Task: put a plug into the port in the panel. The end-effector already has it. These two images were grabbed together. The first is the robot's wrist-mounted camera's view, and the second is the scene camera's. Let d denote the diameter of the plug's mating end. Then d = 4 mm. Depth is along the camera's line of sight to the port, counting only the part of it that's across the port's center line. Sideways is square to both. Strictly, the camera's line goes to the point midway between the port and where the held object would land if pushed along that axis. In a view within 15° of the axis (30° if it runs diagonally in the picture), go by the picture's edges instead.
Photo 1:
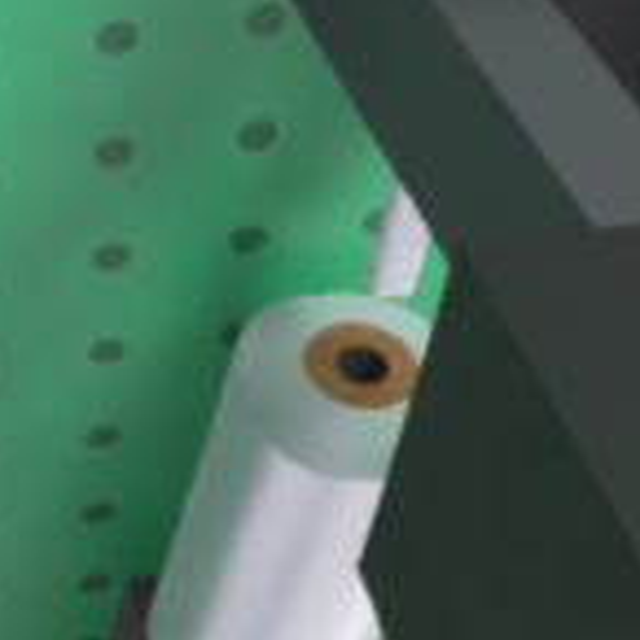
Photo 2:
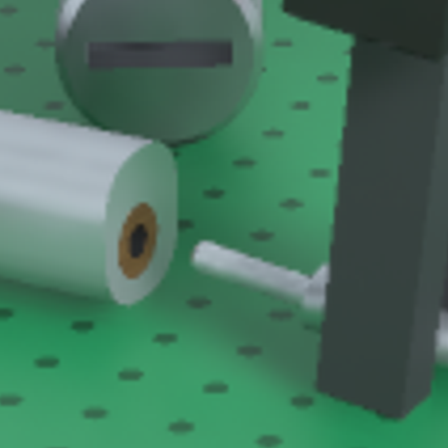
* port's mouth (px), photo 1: [362, 365]
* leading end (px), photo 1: [389, 287]
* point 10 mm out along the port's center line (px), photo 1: [393, 279]
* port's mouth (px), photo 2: [137, 240]
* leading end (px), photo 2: [197, 254]
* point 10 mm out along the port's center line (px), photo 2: [204, 255]
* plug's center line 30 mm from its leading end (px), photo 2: [400, 325]
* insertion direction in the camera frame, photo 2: [-0.87, -0.22, 0.45]
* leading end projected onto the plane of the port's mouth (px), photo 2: [137, 242]
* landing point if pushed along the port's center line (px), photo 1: [361, 364]
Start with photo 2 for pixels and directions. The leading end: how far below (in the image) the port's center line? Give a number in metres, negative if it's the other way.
+0.0001
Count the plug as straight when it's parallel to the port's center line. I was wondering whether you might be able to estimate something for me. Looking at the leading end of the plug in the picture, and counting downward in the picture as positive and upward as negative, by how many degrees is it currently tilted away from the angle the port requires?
-7°
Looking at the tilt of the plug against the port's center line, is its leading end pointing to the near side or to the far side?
near side
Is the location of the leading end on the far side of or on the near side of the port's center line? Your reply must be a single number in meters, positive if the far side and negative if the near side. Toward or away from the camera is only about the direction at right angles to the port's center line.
+0.0001
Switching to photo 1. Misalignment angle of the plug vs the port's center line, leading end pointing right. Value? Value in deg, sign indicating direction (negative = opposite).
+3
